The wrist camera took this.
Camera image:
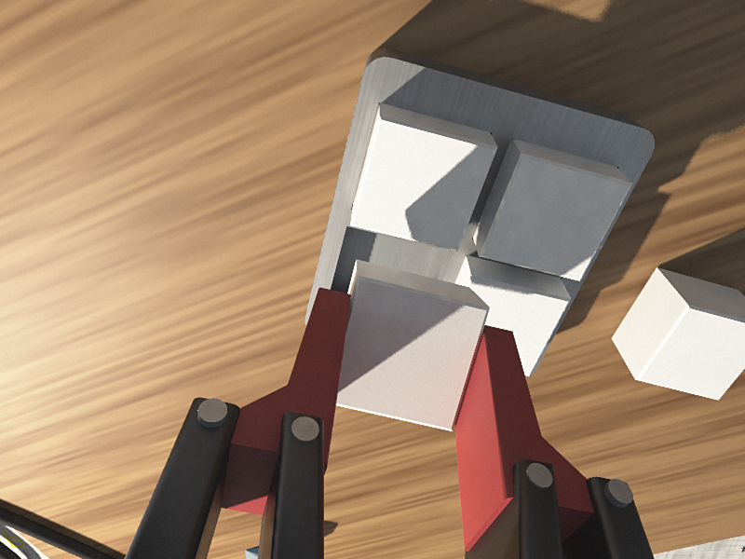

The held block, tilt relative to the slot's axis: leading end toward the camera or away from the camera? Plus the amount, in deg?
away, 20°
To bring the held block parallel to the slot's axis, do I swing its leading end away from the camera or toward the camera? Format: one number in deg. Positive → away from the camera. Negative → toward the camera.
-20
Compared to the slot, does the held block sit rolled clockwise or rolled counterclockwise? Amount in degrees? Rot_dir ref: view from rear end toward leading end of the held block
0°
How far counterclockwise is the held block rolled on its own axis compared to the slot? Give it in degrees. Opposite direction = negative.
0
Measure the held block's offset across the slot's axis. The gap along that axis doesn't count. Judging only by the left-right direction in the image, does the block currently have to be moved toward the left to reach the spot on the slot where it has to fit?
Yes
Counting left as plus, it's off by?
-3.8 mm
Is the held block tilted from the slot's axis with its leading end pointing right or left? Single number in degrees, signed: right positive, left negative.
-4
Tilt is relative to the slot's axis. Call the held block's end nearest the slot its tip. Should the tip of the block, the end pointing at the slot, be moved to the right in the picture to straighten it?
Yes
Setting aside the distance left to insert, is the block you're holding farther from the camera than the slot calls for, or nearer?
Nearer
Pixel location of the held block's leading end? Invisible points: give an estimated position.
(398, 327)
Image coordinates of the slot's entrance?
(384, 282)
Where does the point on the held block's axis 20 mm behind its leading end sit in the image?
(405, 351)
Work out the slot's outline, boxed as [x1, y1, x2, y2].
[324, 226, 448, 331]
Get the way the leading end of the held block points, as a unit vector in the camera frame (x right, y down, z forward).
[-0.04, -0.19, 0.98]
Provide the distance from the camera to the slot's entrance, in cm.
17.1 cm
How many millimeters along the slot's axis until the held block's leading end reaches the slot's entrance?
27.1 mm
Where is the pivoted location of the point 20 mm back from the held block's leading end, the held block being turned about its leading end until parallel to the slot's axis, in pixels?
(399, 378)
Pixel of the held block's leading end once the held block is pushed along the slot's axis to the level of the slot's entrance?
(396, 275)
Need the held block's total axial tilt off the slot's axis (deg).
20°
